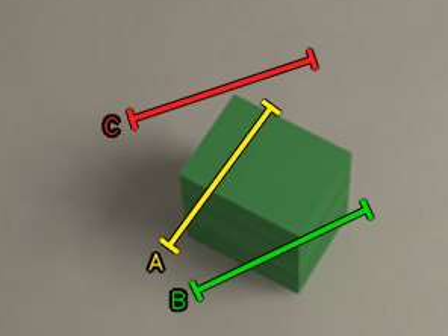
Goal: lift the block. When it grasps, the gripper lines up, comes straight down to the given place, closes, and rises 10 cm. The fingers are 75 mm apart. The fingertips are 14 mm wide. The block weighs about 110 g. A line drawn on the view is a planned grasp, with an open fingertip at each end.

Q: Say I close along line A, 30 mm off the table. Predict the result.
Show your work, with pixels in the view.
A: Open fingertips: (169, 245) and (271, 107)
Way in: clear.
The fingers overlap it by 25 mm from their tips.
Width at the pads: 41 mm
Once gripped, the pads press on it head-on.
Weight: about 110 g
Center of mass: (266, 195), 22 mm horizontally from the middle of where it's gripped
The pads can hold that.
Answer: It's held firmly, and lifts cleanly.
